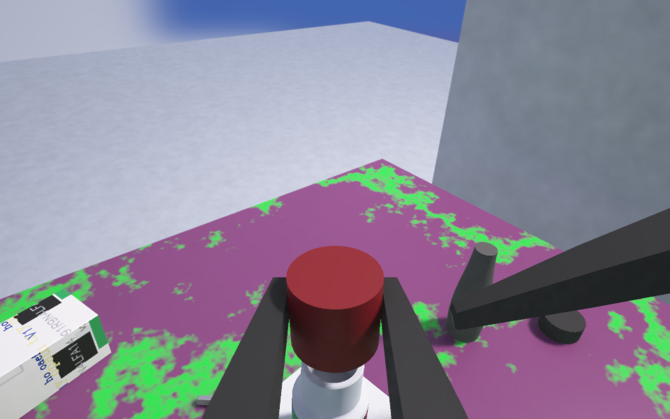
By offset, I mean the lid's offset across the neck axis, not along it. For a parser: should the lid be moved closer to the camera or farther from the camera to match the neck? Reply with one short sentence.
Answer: It should be moved farther from the camera.

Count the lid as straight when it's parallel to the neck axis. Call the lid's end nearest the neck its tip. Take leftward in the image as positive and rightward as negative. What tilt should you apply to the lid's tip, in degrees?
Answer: 2.7°

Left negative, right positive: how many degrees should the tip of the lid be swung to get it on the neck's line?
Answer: -2.7°
